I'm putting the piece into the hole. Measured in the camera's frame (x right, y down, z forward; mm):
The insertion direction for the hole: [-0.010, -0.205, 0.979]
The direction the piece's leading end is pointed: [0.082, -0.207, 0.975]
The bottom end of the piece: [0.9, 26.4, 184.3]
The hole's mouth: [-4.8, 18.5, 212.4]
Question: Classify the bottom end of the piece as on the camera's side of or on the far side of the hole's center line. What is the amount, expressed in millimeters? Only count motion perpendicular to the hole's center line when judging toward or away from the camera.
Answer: far side, 2 mm

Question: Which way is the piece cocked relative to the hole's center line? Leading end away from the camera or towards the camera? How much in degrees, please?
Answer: towards, 0.1 degrees

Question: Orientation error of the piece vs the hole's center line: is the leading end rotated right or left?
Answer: right

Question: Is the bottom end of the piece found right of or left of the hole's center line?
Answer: right
